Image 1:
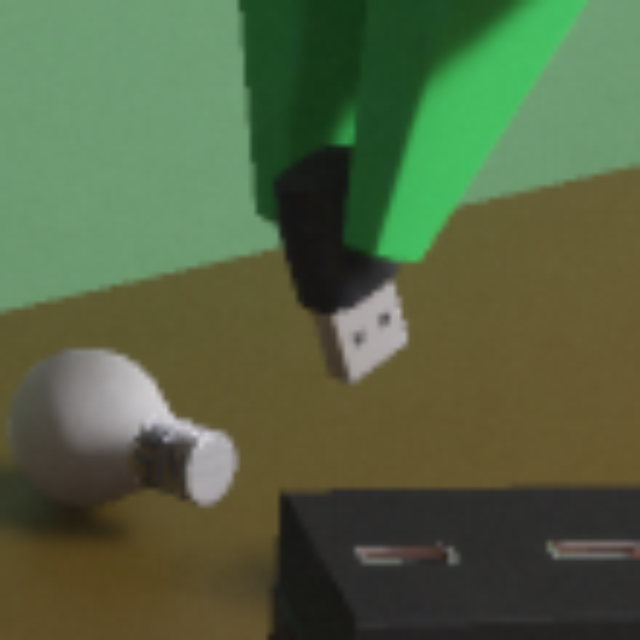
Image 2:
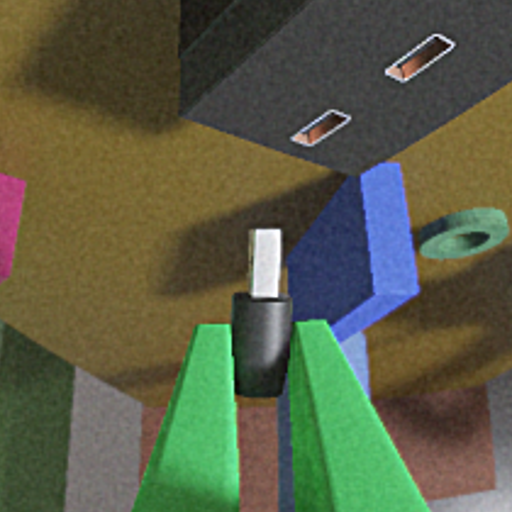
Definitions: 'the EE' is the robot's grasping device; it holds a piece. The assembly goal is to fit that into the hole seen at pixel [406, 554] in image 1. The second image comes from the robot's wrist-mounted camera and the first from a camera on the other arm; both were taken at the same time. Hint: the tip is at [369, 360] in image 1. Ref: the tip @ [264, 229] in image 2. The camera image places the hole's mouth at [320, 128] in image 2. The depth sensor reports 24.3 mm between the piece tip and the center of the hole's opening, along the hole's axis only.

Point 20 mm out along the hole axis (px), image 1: [416, 418]
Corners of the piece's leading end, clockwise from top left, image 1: [328, 378], [386, 335], [409, 342], [351, 385]
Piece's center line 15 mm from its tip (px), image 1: [344, 267]
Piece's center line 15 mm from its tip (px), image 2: [260, 311]
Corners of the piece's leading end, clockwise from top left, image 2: [249, 230], [254, 228], [280, 229], [273, 230]
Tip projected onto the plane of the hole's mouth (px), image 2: [259, 118]
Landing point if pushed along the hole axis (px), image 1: [358, 522]
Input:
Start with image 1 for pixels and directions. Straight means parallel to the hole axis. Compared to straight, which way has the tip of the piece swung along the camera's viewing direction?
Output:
Away from the camera
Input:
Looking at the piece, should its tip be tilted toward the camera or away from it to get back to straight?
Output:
toward
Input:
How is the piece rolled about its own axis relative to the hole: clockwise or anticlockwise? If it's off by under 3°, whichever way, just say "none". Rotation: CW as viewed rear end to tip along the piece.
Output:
Anticlockwise
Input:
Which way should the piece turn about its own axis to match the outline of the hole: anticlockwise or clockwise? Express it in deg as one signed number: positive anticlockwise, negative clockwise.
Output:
-32
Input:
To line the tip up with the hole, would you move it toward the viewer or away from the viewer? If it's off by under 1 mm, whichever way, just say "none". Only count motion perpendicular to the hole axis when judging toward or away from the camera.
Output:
Toward
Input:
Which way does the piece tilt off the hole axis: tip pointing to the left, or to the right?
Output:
Right
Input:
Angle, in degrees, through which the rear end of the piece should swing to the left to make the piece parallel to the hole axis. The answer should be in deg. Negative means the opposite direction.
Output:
-16
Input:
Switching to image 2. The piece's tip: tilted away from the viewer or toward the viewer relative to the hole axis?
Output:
Toward
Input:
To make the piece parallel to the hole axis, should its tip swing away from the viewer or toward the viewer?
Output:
Away
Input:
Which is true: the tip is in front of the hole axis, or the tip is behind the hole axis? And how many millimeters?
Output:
5.8 mm in front
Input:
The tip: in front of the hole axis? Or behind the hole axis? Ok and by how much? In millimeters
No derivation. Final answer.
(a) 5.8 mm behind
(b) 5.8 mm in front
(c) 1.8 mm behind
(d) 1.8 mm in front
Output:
b
